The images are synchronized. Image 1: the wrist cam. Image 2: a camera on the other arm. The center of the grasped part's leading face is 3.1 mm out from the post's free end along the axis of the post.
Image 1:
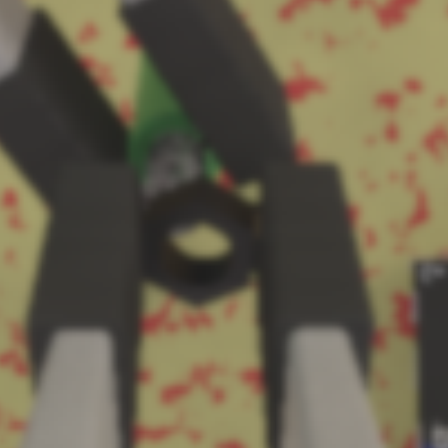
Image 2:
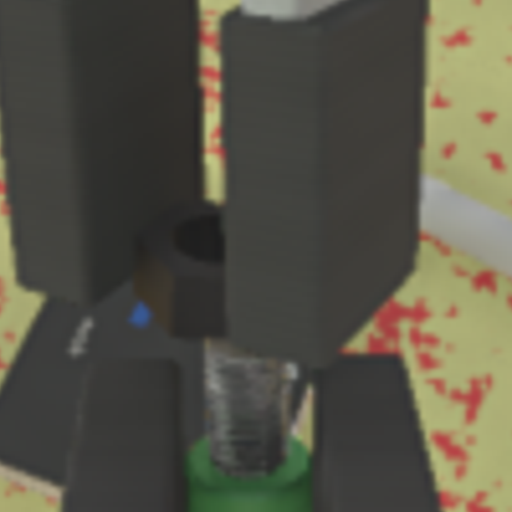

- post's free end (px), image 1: (175, 212)
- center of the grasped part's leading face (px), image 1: (203, 226)
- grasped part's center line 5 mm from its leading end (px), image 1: (197, 248)
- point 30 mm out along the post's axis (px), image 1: (170, 380)
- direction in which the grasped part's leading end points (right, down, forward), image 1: [0.13, -0.43, 0.89]
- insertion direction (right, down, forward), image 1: [0.01, -0.47, 0.88]
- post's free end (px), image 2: (246, 338)
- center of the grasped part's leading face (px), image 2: (213, 301)
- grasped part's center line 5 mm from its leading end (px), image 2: (216, 255)
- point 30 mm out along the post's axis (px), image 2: (239, 21)
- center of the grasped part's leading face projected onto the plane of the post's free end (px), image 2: (214, 330)
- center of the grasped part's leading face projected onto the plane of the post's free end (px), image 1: (203, 211)
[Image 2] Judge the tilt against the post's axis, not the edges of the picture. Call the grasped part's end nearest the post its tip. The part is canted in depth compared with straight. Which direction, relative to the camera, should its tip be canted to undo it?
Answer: Toward the camera
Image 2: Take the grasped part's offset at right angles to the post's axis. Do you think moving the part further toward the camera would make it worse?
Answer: No
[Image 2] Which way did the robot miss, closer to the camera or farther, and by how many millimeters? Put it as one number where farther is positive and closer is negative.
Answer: +2 mm
